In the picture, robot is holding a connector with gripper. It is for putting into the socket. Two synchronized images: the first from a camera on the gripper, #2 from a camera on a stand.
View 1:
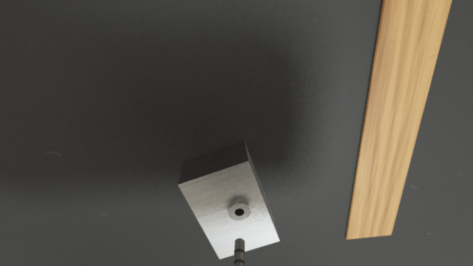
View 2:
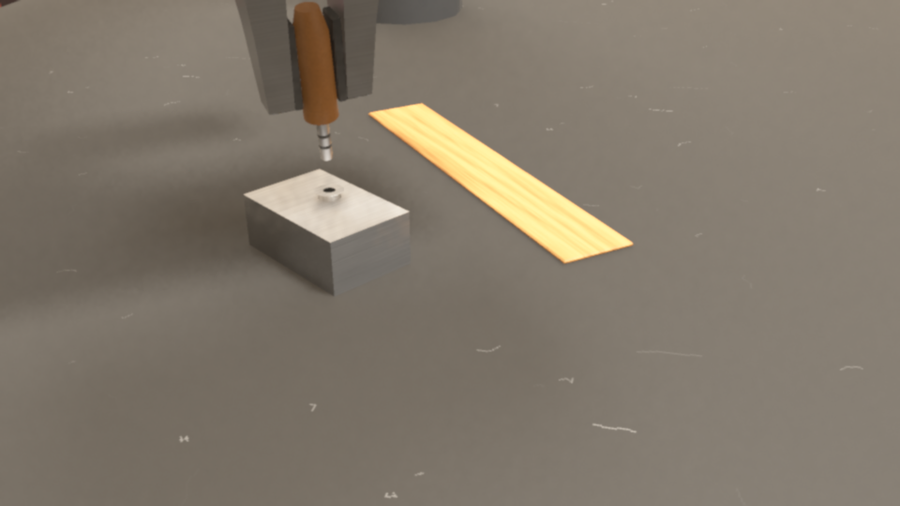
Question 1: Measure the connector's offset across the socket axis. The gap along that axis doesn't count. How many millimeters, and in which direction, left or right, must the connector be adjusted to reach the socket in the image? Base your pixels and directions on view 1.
0.9 mm, right

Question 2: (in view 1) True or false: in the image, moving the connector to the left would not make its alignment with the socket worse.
False

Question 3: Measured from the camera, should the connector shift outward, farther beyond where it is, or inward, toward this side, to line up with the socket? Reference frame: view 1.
Inward

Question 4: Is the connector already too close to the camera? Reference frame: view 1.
No

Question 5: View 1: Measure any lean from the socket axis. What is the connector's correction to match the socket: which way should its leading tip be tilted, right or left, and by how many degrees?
Left, 7 degrees

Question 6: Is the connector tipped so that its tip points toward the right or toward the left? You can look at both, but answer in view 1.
Its tip points toward the right.

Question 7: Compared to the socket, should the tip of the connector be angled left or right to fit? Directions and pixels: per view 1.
Left.

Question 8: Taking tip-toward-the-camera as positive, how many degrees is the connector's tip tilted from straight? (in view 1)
10 degrees
